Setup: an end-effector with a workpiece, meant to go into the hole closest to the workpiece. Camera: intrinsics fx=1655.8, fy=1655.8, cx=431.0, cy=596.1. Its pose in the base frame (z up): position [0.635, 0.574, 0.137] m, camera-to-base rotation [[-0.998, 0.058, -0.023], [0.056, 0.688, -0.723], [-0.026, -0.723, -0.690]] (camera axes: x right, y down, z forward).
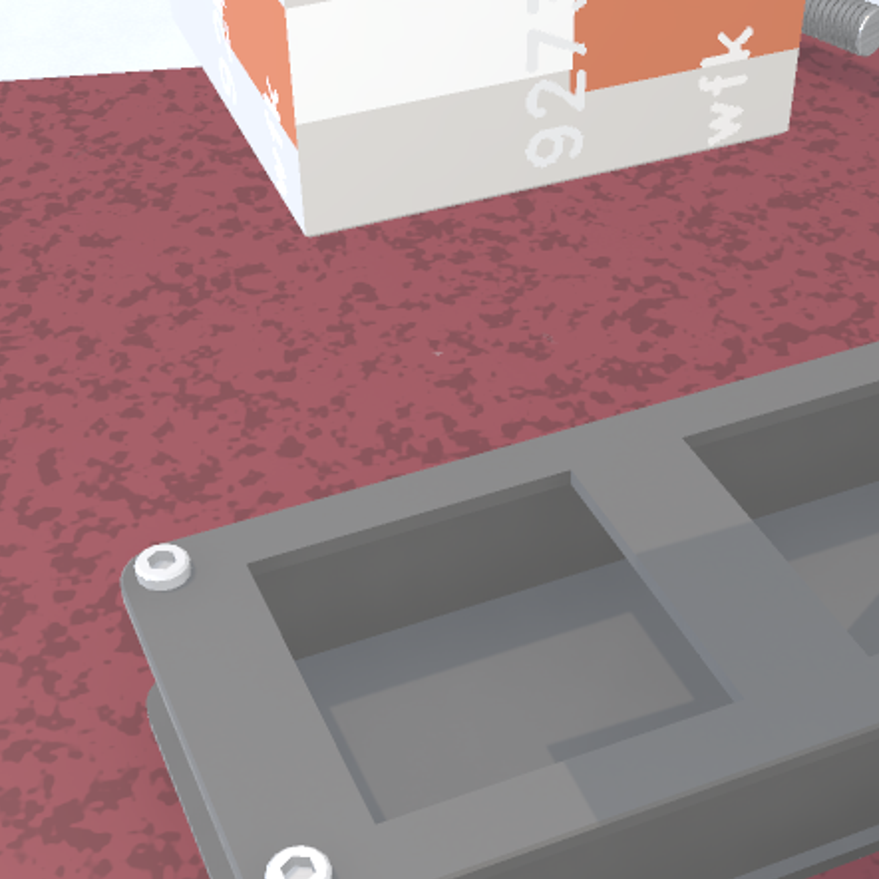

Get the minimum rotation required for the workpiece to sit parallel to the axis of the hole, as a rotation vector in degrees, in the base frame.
[0, 0, 0]
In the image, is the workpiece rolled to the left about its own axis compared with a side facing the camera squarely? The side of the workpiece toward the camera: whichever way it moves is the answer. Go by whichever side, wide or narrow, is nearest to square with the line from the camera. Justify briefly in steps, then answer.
Across its bottom, its midline runs from (238, 119) to (668, 33)
Square to the camera, that would run from (230, 80) to (692, 70)
So it's rolled about 21° to the right
Answer: No
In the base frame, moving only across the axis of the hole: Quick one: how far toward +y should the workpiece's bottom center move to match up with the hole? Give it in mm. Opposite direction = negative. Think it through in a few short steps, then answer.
Move to the right ≈ 1.7 mm, along [-1.00, 0.07, 0.00]
Move away from the viewer ≈ -3.4 mm, along [-0.07, -1.00, 0.00]
y: 1.7 × 0.07 + -3.4 × -1.0 = 3.5 mm
Answer: 3.5
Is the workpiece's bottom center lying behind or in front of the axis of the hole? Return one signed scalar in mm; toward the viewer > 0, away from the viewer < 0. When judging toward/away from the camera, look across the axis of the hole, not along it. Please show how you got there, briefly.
Bottom at (460, 75), hole at (483, 628)
Gap along the axis ≈ 66.0 mm
Pushed straight in, it lands at (468, 608)
Its miss has a component of 20.3 px away from the viewer
Scale that way ≈ 6.05 px/mm
Offset = 20.3 / 6.05 = 3.4 mm
Answer: -3.4
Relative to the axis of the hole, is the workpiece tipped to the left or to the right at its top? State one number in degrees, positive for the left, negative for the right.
0
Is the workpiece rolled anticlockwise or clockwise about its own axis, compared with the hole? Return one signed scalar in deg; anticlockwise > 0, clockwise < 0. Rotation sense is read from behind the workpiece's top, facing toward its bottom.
-2
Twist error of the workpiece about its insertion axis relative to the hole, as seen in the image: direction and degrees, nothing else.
clockwise 2°
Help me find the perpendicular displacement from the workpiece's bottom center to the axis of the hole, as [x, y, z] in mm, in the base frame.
[-1.5, 3.5, 0.0]
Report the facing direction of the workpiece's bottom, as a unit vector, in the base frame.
[0.00, 0.00, -1.00]
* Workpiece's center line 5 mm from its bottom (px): (459, 21)
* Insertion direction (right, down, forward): [0.03, 0.72, 0.69]
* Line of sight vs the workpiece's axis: 64°
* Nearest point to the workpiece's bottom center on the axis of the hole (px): (480, 92)
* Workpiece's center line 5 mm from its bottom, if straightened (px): (459, 21)
